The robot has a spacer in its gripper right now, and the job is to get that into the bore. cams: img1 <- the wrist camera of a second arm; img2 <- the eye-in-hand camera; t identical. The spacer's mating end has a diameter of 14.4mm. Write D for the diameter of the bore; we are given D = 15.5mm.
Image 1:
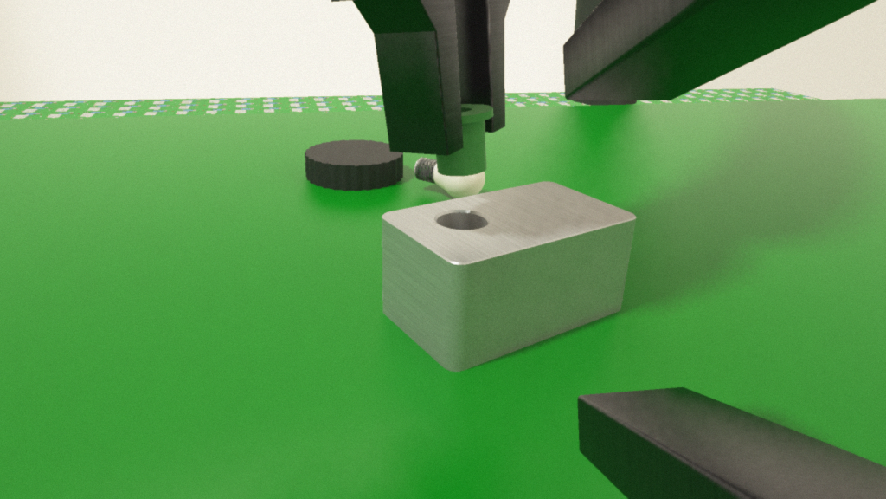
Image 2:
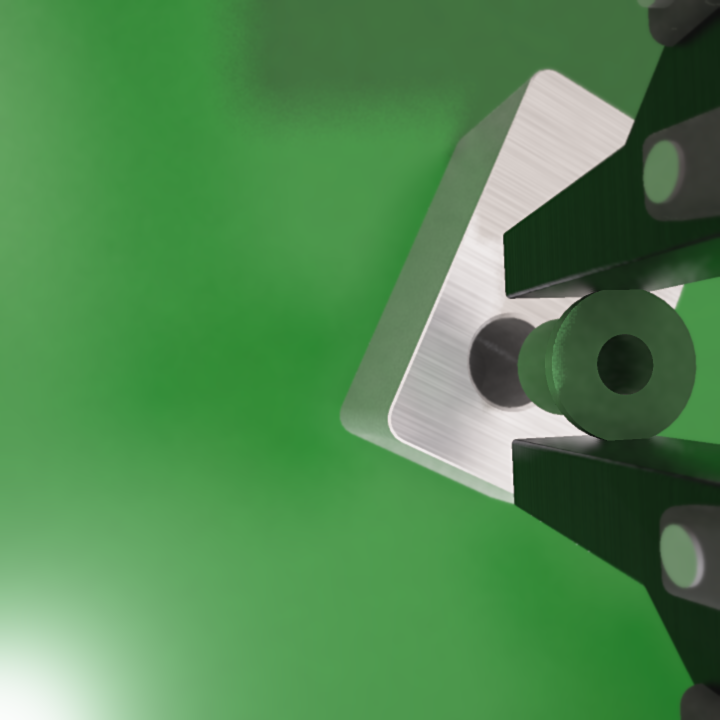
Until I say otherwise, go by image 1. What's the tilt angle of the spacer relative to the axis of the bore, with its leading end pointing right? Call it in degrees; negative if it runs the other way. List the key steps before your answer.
Leading end at (461, 169)
10 mm back along its center line: (459, 135)
If it were straight, that would be at (463, 135)
The difference has a component of 3.6 px left
At about 3.52 px/mm, that's 3.6 / 3.52 = 1.0 mm
Its tail end leans asin(1.0 / 10) = 6° that way, so its leading end points right
Final answer: 6
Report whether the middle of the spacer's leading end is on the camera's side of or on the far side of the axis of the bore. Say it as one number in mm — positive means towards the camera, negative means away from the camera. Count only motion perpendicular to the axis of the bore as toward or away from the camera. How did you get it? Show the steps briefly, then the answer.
Image 1: leading end at (461, 169), bore at (462, 219)
Image 2: leading end at (563, 366), bore at (513, 362)
Let g be the gap along the axis, d the offset away from image 1's camera, and s the offset to the right in image 1
s ≈ -0.8 mm
In image 1 it looks 14.4 mm out along the axis: 0.93 g + 0.36 d = 14.4
In image 2 it looks 1.5 mm across the axis (down is positive): -0.92 d - 0.39 s = 1.5
Solving: g = 16.0 mm, d = -1.3 mm
Final answer: 1.3
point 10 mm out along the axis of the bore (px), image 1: (463, 187)
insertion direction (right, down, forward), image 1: [-0.03, 0.92, 0.40]
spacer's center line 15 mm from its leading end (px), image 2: (616, 364)
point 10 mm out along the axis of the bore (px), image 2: (543, 358)
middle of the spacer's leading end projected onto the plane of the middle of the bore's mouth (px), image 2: (512, 371)
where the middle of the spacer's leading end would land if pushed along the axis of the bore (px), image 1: (459, 220)
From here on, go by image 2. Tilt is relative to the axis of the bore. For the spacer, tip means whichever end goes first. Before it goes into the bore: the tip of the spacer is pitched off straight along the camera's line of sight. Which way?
Away from the lens
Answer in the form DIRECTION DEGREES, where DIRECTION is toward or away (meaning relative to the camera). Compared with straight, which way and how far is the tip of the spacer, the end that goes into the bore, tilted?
away 6
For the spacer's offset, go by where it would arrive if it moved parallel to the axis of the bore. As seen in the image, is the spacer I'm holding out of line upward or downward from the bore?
downward
